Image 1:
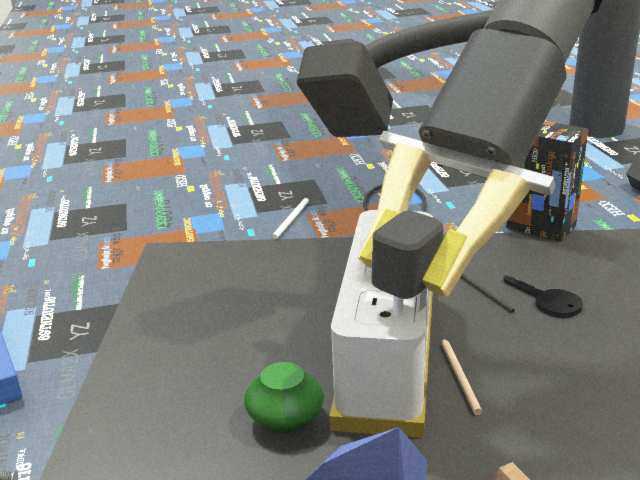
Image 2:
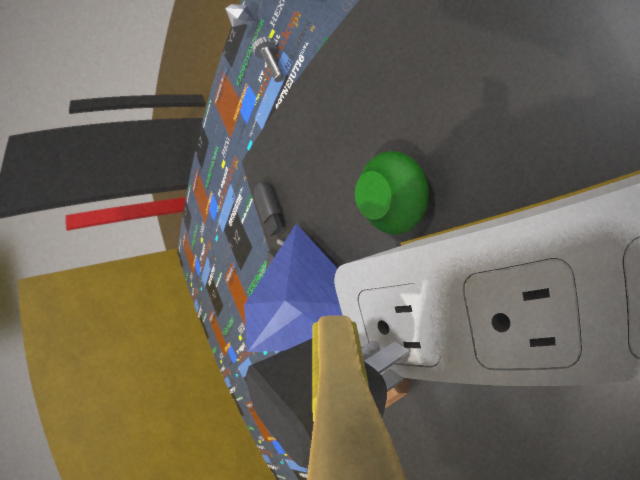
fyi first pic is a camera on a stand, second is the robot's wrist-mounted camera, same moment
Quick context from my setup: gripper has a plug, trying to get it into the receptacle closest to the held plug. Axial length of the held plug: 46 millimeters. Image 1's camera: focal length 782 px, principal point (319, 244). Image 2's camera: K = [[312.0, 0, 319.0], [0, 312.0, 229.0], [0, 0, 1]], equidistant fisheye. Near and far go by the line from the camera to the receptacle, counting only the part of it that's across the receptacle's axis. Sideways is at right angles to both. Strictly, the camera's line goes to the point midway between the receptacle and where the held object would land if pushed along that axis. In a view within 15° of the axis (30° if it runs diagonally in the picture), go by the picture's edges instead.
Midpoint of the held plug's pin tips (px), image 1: (404, 309)
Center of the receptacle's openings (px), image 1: (386, 307)
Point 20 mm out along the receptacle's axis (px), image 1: (386, 272)
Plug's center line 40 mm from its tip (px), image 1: (408, 238)
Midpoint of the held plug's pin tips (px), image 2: (388, 353)
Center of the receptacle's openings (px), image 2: (395, 327)
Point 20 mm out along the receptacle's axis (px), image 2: (353, 351)
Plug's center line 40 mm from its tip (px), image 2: (290, 411)
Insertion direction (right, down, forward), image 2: [0.78, -0.16, 0.61]
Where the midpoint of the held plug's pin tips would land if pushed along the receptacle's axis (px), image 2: (392, 351)
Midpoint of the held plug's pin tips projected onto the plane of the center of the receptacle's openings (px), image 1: (404, 313)
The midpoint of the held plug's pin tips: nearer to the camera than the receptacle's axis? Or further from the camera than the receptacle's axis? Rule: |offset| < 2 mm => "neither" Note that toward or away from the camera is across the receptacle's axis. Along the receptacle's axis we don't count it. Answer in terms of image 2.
Further
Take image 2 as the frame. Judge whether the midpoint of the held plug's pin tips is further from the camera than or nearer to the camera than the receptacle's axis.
Further
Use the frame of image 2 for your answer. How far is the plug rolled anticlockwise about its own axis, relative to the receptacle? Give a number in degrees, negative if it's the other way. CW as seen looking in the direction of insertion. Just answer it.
-28
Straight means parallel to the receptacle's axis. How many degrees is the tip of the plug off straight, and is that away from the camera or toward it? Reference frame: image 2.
3°, toward the camera
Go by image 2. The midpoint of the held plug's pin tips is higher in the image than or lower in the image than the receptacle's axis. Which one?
Lower
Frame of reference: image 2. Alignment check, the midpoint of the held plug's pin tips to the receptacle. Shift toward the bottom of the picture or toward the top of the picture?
Up
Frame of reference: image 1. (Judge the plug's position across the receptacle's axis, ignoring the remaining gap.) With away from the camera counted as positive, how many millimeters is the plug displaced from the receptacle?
-5 mm
